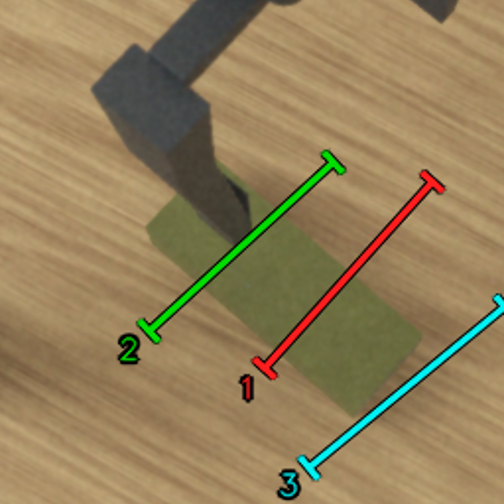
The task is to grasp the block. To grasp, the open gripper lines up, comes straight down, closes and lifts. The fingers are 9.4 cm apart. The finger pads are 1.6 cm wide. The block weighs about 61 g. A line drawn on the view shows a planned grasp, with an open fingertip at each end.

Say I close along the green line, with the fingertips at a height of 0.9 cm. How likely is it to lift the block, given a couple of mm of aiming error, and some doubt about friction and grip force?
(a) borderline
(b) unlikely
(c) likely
c
